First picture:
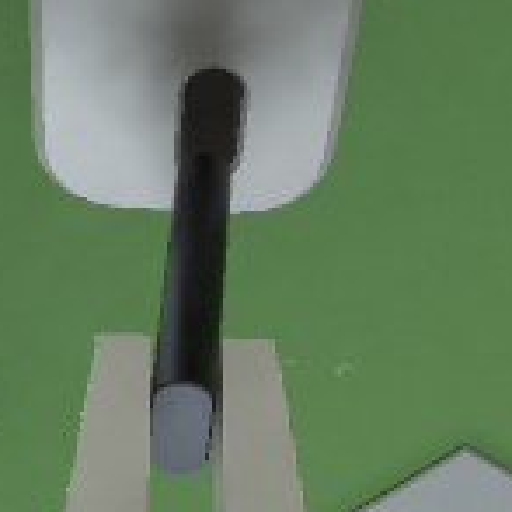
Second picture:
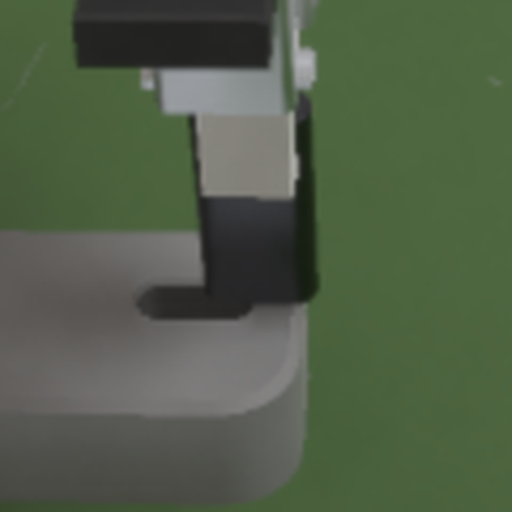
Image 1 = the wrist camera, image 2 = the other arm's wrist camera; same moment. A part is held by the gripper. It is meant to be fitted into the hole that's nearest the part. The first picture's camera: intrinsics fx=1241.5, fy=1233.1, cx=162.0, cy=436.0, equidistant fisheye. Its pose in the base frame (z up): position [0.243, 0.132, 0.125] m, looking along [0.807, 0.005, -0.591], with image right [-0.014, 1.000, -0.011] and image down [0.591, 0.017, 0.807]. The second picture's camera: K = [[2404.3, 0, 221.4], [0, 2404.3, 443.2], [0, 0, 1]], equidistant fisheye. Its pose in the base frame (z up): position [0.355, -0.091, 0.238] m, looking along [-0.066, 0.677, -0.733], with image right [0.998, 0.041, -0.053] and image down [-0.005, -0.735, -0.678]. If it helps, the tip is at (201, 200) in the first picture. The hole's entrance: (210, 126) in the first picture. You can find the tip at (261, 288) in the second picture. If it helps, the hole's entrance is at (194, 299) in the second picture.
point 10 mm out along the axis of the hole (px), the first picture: (212, 186)
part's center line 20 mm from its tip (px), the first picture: (189, 331)
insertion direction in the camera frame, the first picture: [0.01, -0.81, 0.59]
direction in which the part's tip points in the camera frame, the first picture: [0.08, -0.80, 0.59]
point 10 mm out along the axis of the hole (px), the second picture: (190, 243)
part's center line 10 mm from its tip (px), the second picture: (258, 235)
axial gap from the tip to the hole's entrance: 2.6 mm
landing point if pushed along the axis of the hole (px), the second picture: (262, 302)
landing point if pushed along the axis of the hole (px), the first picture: (201, 185)
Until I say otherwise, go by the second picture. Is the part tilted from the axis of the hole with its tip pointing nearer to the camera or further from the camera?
further
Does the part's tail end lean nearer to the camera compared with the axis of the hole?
yes
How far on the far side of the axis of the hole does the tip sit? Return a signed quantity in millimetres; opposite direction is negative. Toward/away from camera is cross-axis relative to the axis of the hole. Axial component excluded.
-1.5
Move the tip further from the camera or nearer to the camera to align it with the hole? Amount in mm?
1.5 mm further
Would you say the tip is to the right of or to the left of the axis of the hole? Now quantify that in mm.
8.9 mm right
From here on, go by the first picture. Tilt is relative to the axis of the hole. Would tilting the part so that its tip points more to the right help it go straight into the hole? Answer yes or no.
no
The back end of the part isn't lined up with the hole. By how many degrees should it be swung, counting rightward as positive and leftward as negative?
+4°
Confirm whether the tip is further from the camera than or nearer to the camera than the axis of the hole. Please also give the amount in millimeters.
8.9 mm further
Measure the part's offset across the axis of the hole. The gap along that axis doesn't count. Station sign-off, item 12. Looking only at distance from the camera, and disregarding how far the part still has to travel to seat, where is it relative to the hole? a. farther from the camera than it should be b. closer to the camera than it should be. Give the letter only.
a
